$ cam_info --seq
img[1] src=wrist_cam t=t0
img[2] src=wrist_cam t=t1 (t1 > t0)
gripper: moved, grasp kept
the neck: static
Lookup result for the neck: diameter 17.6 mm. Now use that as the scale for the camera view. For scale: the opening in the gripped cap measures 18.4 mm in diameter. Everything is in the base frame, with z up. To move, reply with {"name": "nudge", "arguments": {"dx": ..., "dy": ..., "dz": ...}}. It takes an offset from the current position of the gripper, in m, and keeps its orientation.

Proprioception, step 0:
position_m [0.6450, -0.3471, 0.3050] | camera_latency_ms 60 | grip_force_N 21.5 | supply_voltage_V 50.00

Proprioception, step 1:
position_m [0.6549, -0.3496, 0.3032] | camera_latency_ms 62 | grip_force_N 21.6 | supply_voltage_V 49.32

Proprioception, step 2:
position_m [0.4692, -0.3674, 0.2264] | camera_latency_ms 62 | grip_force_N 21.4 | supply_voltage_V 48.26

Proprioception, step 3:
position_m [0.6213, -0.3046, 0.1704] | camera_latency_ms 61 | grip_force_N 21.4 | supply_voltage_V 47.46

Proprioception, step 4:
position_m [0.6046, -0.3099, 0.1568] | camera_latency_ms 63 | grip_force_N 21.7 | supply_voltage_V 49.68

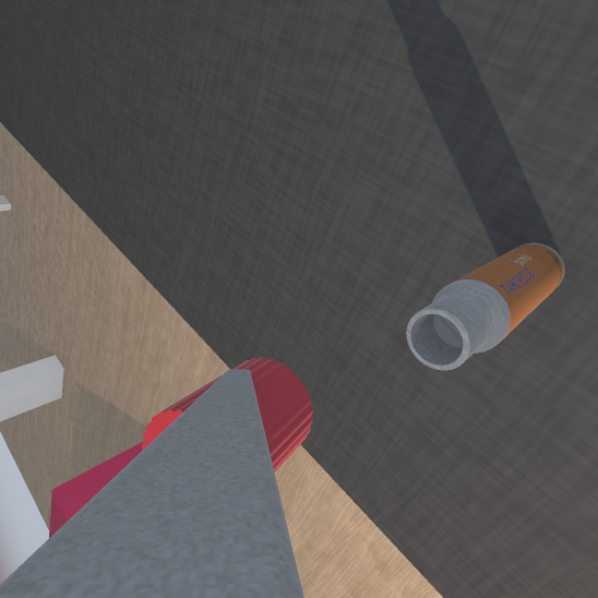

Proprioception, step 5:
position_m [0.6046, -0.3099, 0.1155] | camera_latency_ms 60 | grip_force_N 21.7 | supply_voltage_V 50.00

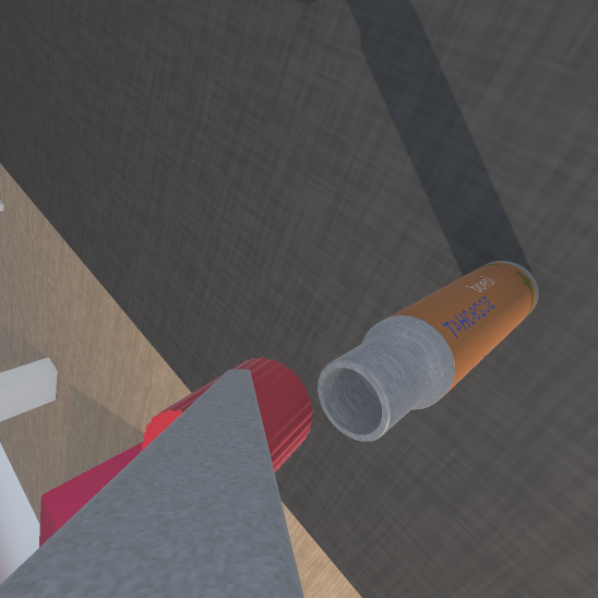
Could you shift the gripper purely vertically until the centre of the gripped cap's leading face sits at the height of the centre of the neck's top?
{"name": "nudge", "arguments": {"dx": 0.0000, "dy": 0.0000, "dz": -0.0051}}
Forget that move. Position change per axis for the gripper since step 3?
[-0.0167, -0.0053, -0.0549]
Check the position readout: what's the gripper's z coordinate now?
0.1155
